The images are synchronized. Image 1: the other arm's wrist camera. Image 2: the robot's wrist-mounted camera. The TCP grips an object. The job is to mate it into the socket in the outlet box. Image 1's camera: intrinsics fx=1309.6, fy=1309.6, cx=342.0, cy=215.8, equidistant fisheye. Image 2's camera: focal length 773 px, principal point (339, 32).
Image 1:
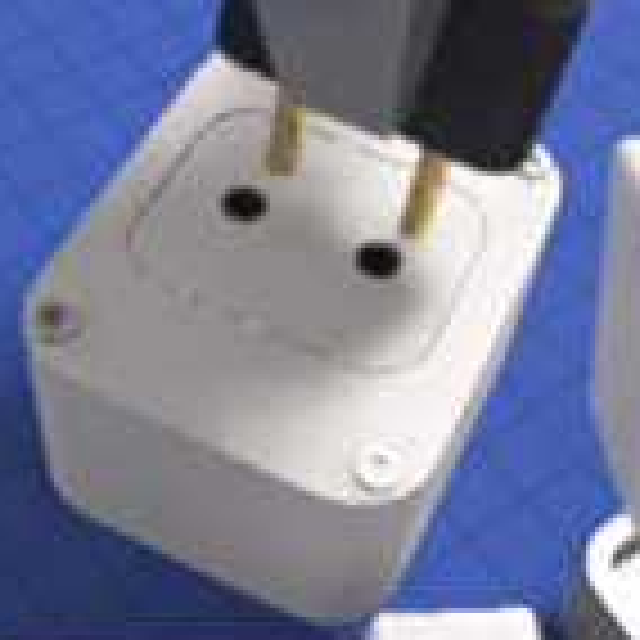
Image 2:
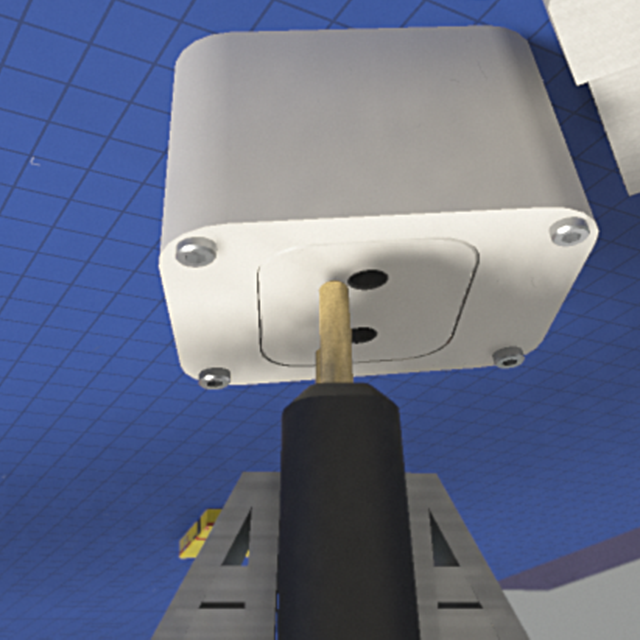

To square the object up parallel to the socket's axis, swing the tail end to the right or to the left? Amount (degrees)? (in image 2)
Right, 3°
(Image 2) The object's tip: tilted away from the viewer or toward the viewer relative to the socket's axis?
Away
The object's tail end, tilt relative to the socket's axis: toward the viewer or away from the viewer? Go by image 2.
Toward
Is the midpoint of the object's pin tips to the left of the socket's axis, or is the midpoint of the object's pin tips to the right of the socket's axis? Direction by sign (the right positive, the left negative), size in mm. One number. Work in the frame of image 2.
-5
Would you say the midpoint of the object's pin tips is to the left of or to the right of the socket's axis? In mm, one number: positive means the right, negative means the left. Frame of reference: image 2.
-5
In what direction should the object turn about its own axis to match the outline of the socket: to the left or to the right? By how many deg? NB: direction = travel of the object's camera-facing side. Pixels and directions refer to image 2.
0°
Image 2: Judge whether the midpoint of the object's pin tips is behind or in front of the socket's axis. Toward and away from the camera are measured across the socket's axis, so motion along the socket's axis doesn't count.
In front
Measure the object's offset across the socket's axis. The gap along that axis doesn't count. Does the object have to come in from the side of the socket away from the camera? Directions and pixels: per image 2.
No
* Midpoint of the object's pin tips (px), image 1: (345, 196)
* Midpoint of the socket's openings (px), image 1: (310, 231)
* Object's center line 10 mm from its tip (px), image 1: (360, 143)
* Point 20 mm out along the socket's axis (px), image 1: (323, 124)
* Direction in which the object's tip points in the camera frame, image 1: [-0.18, 0.65, 0.74]
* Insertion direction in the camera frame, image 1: [-0.09, 0.64, 0.77]
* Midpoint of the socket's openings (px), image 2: (363, 309)
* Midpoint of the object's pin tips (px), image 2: (331, 320)
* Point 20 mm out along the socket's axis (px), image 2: (379, 443)
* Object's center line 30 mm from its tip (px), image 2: (337, 542)
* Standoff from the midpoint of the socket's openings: 2 mm
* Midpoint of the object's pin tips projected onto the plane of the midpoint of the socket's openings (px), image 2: (329, 304)
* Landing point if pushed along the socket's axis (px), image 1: (344, 209)
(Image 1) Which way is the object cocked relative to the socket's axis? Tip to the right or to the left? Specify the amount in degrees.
Left, 5°
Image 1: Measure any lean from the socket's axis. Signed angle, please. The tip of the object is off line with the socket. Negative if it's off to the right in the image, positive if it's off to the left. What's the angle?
5°
